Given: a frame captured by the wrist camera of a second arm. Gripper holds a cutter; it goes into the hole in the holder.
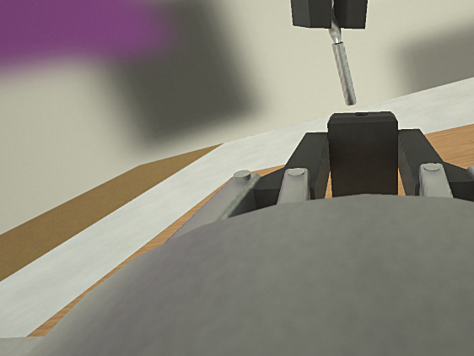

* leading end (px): (351, 104)
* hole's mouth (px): (361, 114)
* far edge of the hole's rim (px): (361, 113)
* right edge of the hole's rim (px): (367, 114)
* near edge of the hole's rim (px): (361, 115)
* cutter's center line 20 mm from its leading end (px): (341, 59)
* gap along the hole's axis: 0.2 cm
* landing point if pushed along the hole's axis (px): (351, 108)
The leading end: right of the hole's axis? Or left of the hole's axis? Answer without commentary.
left
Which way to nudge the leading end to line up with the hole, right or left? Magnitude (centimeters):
0.4 cm right
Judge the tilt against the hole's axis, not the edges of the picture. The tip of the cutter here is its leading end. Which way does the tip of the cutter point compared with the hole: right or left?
Right
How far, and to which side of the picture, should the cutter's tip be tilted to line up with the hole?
10° to the left
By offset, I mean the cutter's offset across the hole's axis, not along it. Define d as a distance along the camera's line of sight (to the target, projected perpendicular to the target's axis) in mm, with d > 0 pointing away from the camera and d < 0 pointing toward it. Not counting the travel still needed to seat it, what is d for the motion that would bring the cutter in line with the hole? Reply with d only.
-15
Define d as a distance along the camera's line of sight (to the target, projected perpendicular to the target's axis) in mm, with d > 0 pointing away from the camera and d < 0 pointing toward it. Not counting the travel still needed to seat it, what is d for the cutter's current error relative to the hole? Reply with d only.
15
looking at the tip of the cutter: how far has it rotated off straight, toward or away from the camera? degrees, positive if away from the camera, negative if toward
+7°
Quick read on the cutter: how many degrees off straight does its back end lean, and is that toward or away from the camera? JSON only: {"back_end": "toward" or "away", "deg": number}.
{"back_end": "toward", "deg": 7}
